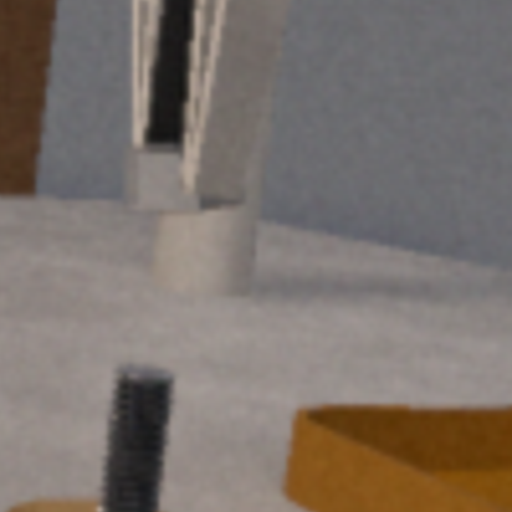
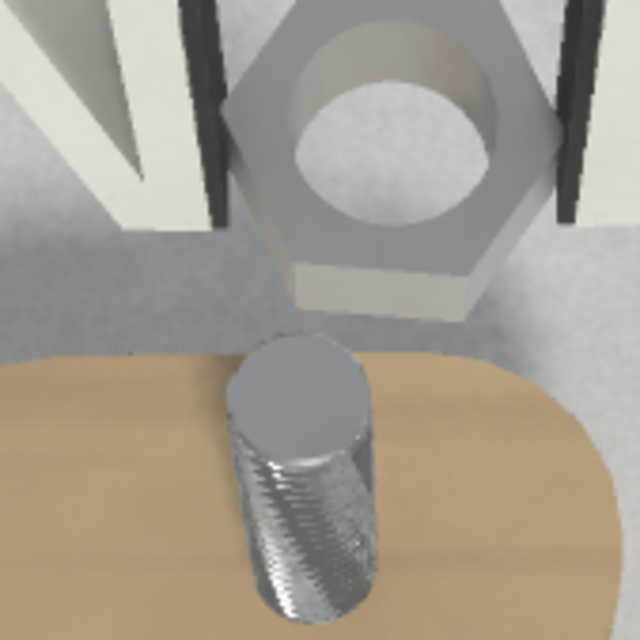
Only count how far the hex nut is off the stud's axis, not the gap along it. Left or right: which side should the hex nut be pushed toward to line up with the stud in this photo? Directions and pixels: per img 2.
left

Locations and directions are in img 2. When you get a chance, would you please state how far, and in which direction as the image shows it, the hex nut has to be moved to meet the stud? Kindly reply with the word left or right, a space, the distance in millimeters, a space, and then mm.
left 5.0 mm

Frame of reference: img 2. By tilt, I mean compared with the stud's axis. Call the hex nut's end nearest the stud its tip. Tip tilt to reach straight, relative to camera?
9.1° toward the camera.
